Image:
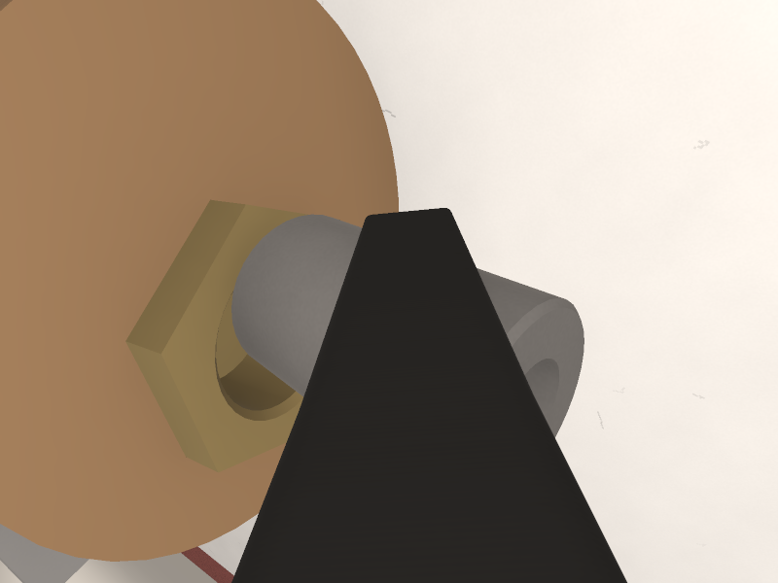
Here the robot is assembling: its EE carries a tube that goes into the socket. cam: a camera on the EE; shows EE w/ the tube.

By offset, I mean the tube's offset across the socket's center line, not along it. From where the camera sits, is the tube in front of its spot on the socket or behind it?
in front

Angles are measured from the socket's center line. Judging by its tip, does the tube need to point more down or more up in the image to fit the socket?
down

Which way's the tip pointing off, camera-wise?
Away from the camera.

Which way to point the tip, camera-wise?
Toward the camera.

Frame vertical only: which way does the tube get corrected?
Toward the bottom
